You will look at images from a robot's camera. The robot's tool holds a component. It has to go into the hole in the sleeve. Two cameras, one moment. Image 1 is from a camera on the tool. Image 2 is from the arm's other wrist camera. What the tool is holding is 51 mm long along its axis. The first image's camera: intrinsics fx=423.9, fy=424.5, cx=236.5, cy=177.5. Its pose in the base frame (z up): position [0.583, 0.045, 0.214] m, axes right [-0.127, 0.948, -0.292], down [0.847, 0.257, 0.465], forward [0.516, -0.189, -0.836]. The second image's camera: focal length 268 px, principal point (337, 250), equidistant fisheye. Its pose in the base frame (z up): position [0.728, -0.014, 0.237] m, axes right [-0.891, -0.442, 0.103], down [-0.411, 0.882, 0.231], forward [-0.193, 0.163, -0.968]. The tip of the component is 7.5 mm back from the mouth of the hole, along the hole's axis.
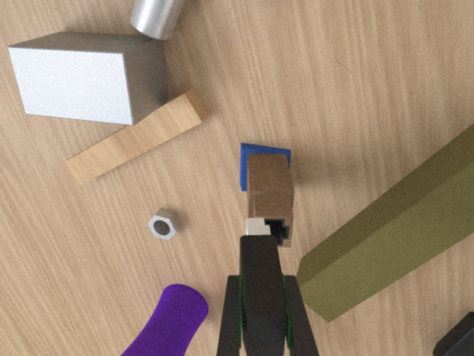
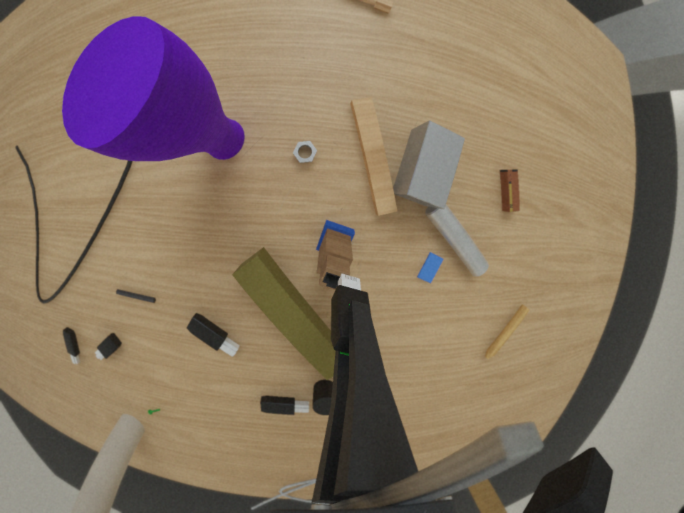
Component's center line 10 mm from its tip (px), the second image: (349, 290)
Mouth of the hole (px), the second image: (334, 280)
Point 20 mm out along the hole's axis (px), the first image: (277, 265)
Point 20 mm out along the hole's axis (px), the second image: (333, 300)
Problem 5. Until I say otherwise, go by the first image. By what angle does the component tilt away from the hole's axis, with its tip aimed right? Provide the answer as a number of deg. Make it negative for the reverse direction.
-1.5
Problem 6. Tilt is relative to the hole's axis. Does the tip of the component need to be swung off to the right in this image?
Yes.
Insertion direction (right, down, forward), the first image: [0.00, -0.49, 0.87]
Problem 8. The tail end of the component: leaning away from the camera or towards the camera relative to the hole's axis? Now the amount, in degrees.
0.6° towards
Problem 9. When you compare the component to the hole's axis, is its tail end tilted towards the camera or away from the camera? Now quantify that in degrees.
0.6° towards
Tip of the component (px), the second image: (348, 279)
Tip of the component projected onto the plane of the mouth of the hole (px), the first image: (253, 219)
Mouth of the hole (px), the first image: (273, 232)
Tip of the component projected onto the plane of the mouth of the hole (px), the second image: (348, 273)
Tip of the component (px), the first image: (254, 230)
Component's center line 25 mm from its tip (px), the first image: (259, 274)
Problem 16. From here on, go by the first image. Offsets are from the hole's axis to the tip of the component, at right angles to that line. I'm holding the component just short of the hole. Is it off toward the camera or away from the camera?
It's off toward the camera.
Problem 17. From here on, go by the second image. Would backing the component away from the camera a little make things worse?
No
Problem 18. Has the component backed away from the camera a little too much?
No
